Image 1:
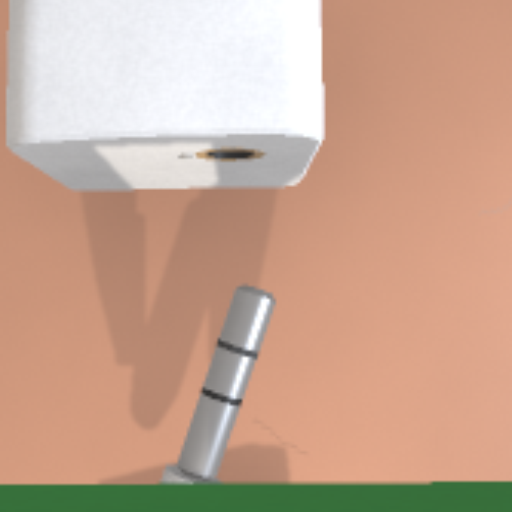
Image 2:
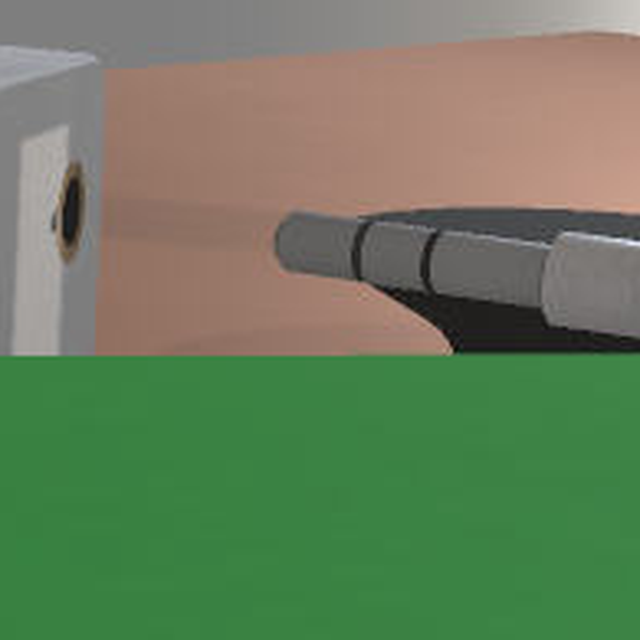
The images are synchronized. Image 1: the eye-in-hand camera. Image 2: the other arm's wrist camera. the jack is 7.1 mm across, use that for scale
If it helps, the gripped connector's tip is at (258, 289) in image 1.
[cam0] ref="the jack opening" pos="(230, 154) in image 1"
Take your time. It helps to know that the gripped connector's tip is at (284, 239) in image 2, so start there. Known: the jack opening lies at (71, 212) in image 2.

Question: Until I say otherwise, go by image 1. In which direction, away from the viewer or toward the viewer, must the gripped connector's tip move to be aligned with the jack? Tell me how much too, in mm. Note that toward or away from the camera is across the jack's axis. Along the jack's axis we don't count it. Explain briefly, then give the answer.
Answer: Image 1: tip at (258, 289), jack at (230, 154)
Image 2: tip at (284, 239), jack at (71, 212)
Let g be the gap along the axis, d the offset away from image 1's camera, and s the offset to the right in image 1
s ≈ 3.9 mm
In image 1 it looks 20.1 mm out along the axis: 0.98 g + 0.18 d = 20.1
In image 2 it looks 0.9 mm across the axis (down is positive): 0.99 d - 0.17 s = 0.9
Solving: g = 20.2 mm, d = 1.6 mm
Answer: 1.6 mm toward
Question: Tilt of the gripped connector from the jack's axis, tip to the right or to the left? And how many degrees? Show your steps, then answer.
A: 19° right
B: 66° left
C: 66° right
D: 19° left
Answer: Tip at (258, 289)
30 mm back along its center line: (194, 475)
If it were straight, that would be at (258, 485)
The difference has a component of 63.8 px to the left
At about 6.54 px/mm, that's 63.8 / 6.54 = 9.8 mm
Its tail end leans asin(9.8 / 30) = 19° that way, so its tip points to the right
Answer: A
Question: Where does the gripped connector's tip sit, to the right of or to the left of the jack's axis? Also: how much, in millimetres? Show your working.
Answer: Tip at (258, 289), jack at (230, 154)
Gap along the axis ≈ 20.2 mm
Pushed straight in, it lands at (256, 156)
Its miss has a component of 26.5 px to the right
Scale that way ≈ 6.8 px/mm
Offset = 26.5 / 6.8 = 3.9 mm
Answer: 3.9 mm right
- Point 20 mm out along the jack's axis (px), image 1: (231, 287)
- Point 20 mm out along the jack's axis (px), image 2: (277, 230)
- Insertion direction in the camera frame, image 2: [-0.99, -0.09, -0.11]
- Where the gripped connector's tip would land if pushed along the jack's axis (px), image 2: (80, 221)
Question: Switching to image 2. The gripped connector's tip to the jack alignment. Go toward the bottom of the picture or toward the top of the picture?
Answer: Up
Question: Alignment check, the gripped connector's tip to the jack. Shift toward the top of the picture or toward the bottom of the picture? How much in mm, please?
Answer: 0.9 mm up
